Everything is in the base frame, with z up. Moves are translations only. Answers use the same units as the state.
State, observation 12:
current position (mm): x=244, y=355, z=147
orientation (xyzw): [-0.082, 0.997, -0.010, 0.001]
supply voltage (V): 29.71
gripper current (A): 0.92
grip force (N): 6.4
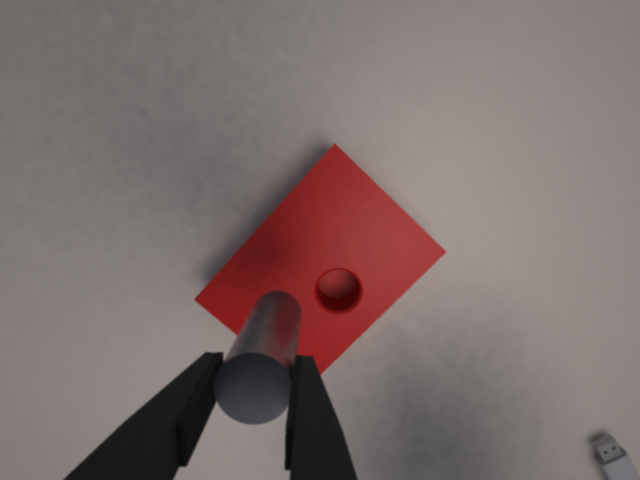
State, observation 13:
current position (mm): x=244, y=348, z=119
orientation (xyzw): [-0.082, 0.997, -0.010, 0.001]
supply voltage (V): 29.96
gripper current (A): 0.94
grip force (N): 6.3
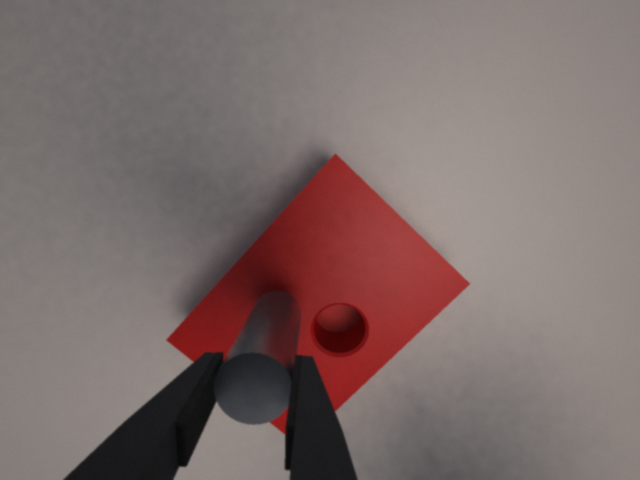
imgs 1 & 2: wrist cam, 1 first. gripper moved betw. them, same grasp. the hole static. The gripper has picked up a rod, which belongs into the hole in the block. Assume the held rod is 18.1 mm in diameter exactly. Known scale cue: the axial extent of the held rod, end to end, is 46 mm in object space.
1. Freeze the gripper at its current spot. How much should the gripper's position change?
x=0, y=0, z=0
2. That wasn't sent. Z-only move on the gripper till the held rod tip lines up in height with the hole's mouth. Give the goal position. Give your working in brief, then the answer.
Now at x=244, y=348, z=119
Move by x=0, y=0, z=-11
x: 244 + 0 = 244
y: 348 + 0 = 348
z: 119 - 11 = 108
So: x=244, y=348, z=108
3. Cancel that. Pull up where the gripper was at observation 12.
x=244, y=355, z=147
